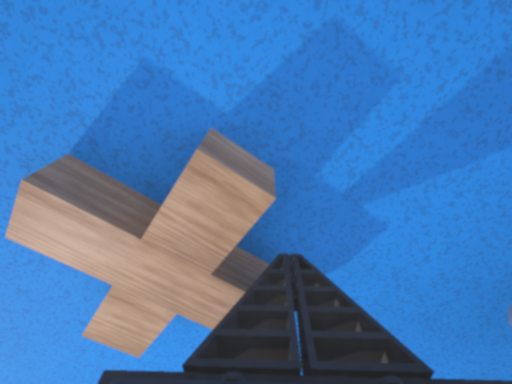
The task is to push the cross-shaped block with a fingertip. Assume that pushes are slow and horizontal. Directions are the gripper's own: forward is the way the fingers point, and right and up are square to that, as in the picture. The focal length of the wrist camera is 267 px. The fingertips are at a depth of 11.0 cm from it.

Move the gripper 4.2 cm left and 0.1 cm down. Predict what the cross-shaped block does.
It slides along with almost no turn.

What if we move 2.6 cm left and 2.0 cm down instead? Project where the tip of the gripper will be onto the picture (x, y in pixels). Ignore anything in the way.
[229, 292]
